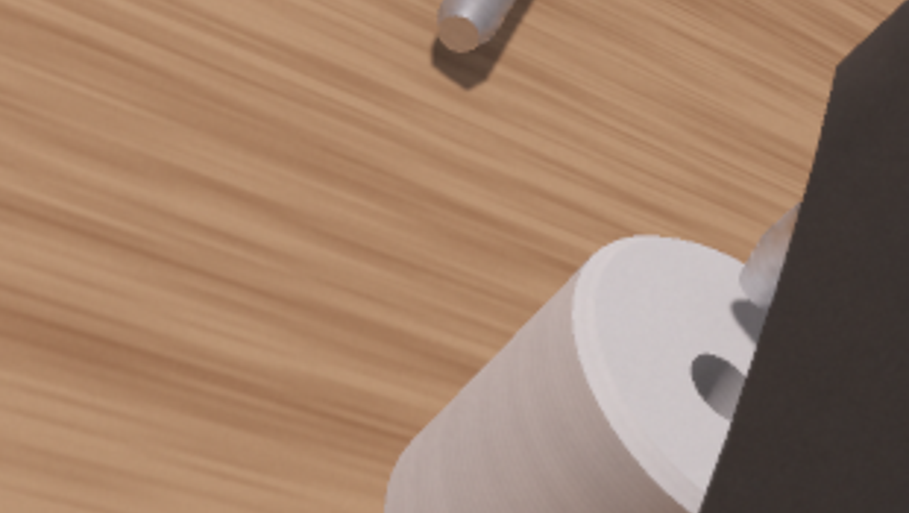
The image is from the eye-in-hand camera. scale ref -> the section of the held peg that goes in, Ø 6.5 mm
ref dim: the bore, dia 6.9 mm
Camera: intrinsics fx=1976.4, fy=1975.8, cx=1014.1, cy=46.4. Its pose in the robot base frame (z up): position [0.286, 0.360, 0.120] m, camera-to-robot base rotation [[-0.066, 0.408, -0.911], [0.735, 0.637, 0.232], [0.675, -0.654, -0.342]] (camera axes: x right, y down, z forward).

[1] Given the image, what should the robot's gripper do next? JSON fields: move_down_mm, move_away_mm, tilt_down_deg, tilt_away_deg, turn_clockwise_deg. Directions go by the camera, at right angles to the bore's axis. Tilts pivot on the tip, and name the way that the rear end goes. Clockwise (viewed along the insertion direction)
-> {"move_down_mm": 3.9, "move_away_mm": -9.8, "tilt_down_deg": -2, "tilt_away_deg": -1, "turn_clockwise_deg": 0}
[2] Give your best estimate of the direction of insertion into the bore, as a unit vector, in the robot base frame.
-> [0.00, 0.00, -1.00]
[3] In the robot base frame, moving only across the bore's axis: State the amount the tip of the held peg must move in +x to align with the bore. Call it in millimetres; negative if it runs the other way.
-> 10
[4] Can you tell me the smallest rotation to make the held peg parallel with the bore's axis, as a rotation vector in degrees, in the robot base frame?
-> [2, 0, 0]
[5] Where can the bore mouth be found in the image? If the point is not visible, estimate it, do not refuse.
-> (724, 388)
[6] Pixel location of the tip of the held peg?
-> (758, 290)
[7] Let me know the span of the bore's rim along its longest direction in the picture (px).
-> 85 px
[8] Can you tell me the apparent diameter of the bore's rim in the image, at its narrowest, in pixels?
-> 47 px
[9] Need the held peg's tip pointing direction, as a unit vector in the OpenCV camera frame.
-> [-0.70, 0.63, 0.33]
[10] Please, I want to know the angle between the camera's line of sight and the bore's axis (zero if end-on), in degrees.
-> 57.3 deg
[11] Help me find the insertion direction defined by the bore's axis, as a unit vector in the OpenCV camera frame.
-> [-0.67, 0.65, 0.34]
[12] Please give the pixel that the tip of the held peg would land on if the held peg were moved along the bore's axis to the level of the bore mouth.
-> (737, 310)
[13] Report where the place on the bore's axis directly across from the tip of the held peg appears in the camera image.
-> (746, 367)
